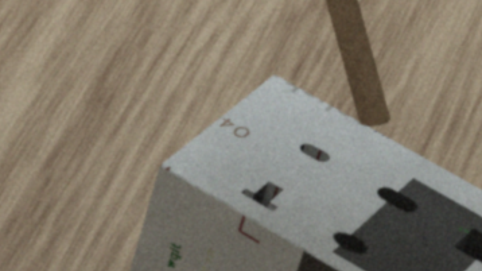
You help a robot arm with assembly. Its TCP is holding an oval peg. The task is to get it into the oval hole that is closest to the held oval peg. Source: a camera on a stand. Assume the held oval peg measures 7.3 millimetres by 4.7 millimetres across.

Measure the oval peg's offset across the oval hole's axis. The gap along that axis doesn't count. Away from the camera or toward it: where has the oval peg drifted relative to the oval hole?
Away from it
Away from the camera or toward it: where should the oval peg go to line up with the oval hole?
Toward it
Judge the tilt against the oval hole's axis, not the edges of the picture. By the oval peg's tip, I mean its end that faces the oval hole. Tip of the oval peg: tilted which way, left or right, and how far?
32° to the right
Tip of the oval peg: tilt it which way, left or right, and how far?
32° to the left
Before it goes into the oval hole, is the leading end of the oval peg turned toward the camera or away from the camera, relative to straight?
toward
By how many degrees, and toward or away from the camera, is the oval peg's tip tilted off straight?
12 degrees, toward the camera.
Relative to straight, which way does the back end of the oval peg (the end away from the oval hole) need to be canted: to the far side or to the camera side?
Camera side
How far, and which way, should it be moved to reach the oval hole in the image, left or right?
3 mm right
